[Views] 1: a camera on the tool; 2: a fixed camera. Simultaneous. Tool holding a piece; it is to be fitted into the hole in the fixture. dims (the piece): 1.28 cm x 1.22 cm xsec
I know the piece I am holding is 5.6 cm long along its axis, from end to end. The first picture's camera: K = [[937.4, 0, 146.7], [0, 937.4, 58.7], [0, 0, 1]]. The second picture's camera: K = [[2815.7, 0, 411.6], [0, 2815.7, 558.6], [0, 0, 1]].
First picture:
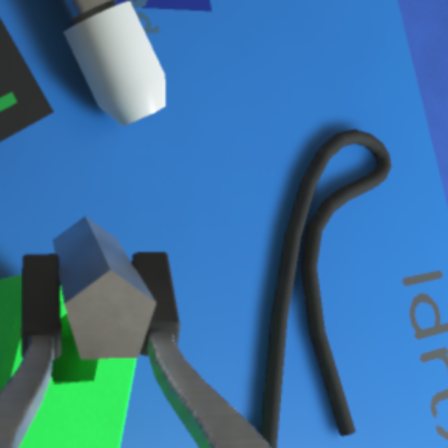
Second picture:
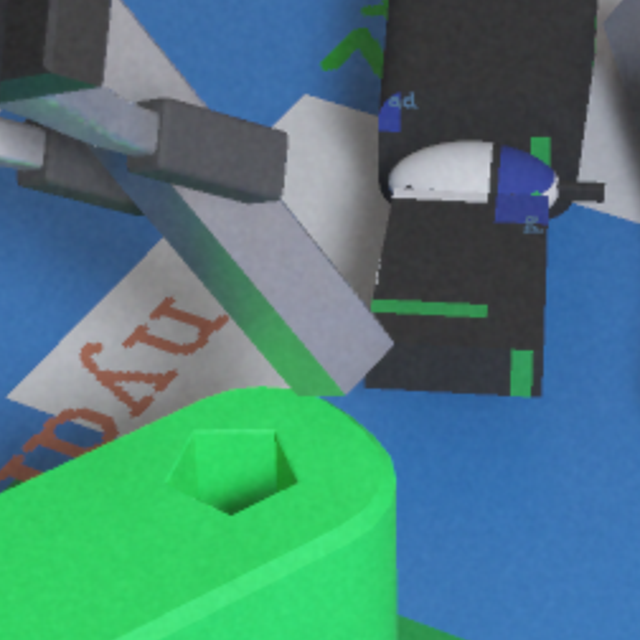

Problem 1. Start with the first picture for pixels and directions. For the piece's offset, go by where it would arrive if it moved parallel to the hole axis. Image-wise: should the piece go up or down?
Down
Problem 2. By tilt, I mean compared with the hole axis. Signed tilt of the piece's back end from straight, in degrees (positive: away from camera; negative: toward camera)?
-31°
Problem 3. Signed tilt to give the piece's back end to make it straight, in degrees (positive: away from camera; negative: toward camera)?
+31°
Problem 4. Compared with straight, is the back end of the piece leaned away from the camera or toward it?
Toward the camera
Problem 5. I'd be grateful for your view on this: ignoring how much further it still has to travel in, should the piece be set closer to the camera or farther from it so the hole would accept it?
closer
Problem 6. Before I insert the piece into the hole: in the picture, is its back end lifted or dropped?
Dropped
